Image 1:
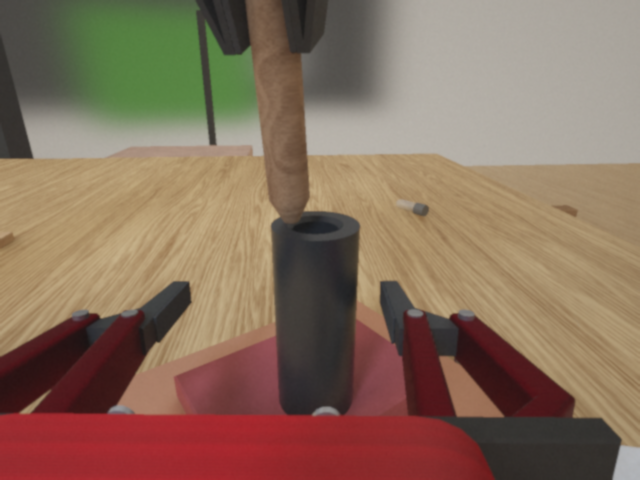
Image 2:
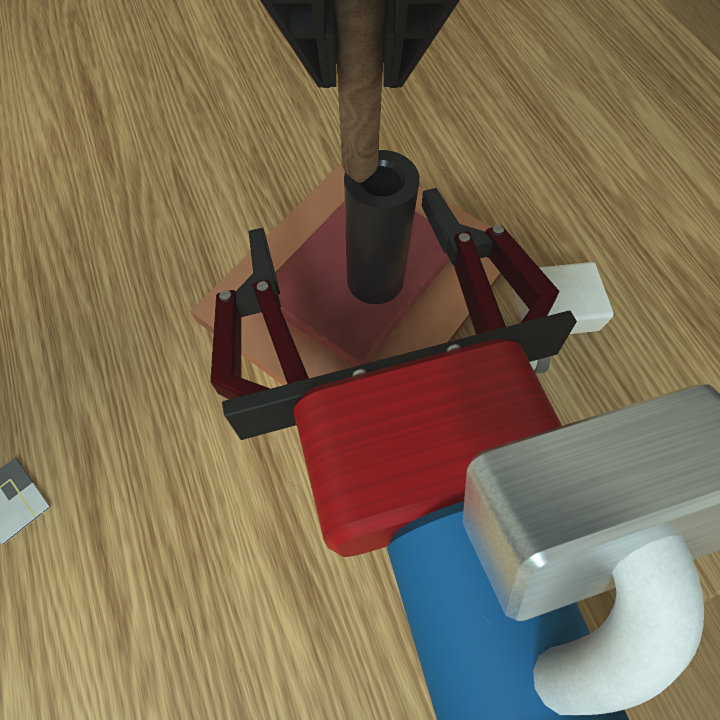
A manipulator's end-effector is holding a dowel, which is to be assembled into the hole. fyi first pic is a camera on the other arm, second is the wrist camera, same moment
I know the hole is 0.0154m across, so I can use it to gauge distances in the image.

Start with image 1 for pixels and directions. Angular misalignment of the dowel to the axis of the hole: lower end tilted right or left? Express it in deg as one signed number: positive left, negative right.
-3
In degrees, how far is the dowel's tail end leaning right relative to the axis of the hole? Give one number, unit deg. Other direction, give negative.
-3
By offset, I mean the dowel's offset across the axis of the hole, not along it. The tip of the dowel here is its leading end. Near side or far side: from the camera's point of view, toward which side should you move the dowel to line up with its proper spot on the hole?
Near side
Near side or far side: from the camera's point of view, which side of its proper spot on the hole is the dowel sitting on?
Far side
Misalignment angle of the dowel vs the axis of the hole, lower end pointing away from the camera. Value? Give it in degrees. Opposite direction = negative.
7
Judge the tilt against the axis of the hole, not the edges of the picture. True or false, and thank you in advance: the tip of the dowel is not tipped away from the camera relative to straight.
False
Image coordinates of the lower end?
(291, 220)
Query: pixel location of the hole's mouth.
(315, 224)
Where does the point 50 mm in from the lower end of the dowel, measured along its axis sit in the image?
(276, 56)
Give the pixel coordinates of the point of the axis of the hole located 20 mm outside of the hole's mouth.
(315, 163)
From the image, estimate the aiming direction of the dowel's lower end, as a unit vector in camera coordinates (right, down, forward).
[0.05, 0.87, 0.49]
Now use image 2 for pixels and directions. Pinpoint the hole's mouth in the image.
(381, 178)
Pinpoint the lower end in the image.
(360, 176)
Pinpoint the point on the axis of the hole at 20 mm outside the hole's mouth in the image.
(384, 136)
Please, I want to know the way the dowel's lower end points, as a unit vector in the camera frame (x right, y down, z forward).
[0.00, 0.28, 0.96]
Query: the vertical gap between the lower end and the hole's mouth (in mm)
1 mm
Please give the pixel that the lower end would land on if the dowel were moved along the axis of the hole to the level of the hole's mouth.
(359, 177)
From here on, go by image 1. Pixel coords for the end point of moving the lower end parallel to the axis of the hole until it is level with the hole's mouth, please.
(291, 221)
